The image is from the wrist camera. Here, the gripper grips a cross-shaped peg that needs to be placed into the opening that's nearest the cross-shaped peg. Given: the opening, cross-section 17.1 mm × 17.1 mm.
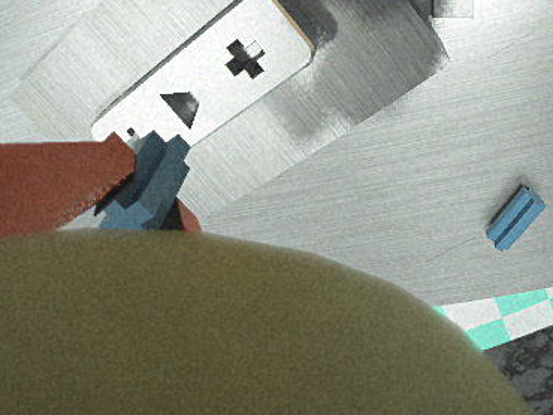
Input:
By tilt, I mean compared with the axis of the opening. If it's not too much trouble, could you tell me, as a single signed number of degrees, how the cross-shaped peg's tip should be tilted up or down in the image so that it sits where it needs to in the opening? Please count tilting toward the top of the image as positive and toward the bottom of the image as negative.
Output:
-3°

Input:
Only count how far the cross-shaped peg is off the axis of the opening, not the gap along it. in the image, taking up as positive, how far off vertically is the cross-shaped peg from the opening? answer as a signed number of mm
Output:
-3.1 mm

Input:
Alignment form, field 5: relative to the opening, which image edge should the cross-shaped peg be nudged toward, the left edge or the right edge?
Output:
Right edge

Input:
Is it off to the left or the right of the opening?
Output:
left
